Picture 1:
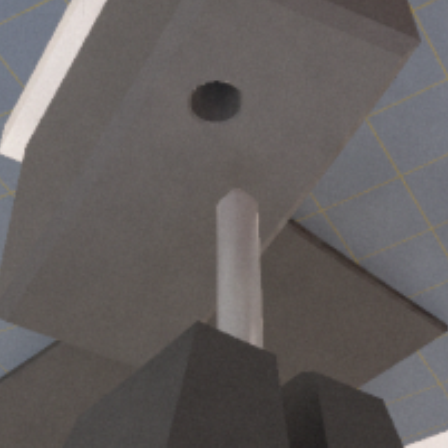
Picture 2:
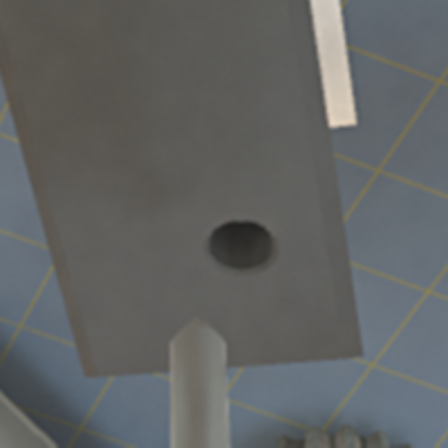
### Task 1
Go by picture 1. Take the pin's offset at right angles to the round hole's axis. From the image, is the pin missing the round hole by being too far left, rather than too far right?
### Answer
No
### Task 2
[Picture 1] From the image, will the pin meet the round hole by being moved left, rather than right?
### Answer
Yes
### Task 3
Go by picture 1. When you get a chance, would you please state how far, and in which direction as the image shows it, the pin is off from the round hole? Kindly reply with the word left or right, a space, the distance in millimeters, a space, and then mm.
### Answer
right 2 mm
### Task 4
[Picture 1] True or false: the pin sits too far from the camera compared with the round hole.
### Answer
True
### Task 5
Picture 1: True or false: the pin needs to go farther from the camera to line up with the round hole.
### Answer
False
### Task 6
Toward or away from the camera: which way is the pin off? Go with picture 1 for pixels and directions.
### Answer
Away from the camera
